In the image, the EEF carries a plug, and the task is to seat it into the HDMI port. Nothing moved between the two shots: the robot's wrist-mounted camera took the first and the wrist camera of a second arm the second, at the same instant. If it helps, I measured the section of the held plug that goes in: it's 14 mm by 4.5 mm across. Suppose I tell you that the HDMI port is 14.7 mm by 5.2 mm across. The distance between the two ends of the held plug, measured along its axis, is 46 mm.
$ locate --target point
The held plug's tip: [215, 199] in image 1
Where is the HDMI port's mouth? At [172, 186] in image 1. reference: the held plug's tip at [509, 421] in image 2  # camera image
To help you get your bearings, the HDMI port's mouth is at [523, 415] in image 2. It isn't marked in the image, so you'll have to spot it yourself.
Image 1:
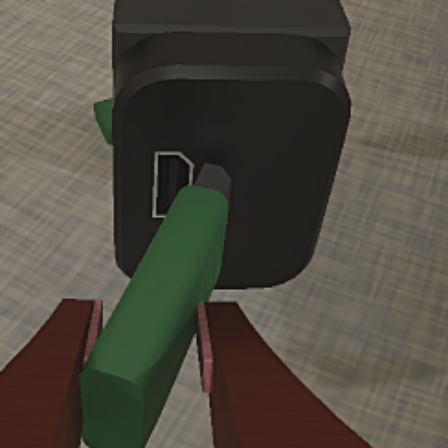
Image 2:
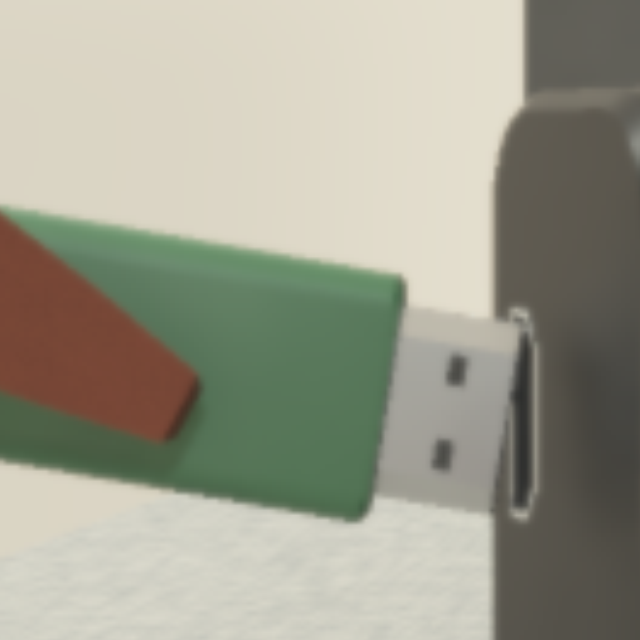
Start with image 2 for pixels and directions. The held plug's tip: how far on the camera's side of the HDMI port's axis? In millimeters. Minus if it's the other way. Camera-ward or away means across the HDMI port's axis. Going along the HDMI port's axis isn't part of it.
7
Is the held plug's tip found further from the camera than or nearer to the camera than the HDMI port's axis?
Nearer
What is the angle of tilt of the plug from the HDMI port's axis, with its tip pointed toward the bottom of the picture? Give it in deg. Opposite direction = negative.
11
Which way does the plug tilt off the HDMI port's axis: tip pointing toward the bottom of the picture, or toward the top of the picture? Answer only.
Down
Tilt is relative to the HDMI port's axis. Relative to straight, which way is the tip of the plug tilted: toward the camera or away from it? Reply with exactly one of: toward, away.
toward
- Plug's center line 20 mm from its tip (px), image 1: [179, 278]
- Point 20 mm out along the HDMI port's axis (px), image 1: [174, 282]
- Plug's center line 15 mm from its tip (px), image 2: [306, 386]
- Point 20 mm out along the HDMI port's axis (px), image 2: [263, 422]
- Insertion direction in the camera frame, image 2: [0.95, -0.04, 0.30]
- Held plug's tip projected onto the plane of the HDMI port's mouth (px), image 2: [551, 419]
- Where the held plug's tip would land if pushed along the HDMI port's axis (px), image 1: [214, 185]
